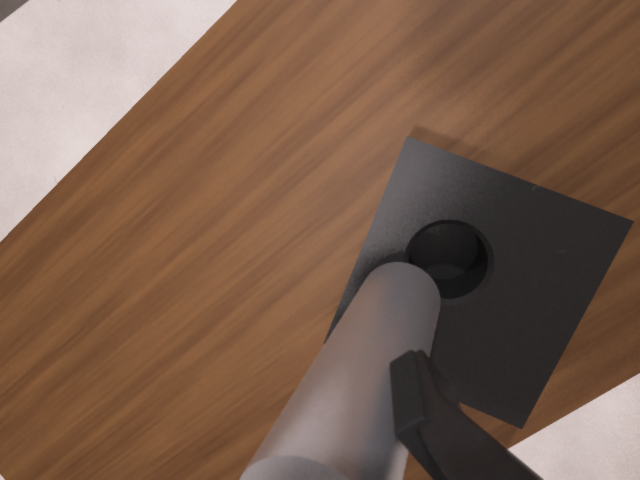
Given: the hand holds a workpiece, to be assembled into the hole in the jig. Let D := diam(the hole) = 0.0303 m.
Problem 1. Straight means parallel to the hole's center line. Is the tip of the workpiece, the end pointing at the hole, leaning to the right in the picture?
Yes
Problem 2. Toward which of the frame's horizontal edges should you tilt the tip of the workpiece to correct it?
Toward the bottom edge
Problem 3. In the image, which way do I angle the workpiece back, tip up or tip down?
Tip down
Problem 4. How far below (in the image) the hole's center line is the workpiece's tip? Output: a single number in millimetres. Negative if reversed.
12
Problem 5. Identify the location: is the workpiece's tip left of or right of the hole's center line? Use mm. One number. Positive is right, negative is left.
-18
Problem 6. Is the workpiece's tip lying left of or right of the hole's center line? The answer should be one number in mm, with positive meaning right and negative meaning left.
-18
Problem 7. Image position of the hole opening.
(448, 263)
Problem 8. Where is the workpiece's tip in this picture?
(400, 299)
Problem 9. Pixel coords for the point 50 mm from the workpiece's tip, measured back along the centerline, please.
(370, 370)
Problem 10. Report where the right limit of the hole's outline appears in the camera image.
(488, 264)
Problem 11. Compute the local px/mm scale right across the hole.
2.7
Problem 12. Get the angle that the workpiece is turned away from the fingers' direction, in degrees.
13.1 degrees
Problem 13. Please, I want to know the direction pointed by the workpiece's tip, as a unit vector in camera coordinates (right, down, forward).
[0.31, -0.29, 0.90]
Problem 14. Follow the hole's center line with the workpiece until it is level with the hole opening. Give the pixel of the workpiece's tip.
(400, 291)
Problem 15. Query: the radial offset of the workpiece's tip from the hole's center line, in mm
22 mm
